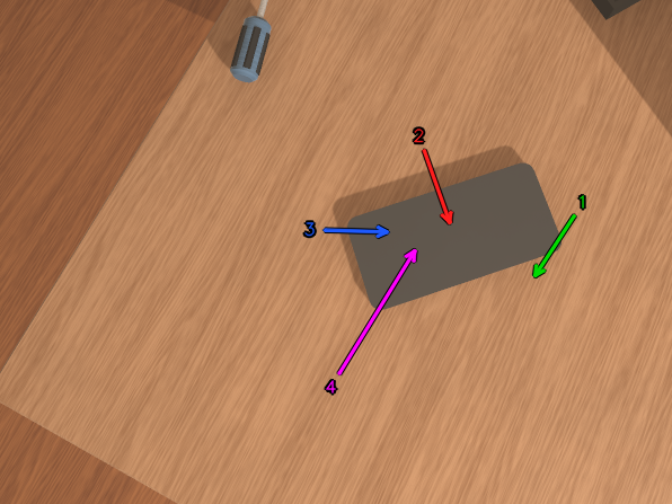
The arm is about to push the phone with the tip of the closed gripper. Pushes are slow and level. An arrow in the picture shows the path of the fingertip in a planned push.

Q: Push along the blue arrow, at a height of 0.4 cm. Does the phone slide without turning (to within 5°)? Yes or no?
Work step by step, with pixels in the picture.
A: The push goes from [325, 230] to [386, 231].
In the picture, it goes mostly right.
The center of mass is at [453, 235].
The push's line passes through the center of mass.
Pushing right, through the center of mass, slides it with almost no turn.
Answer: Yes
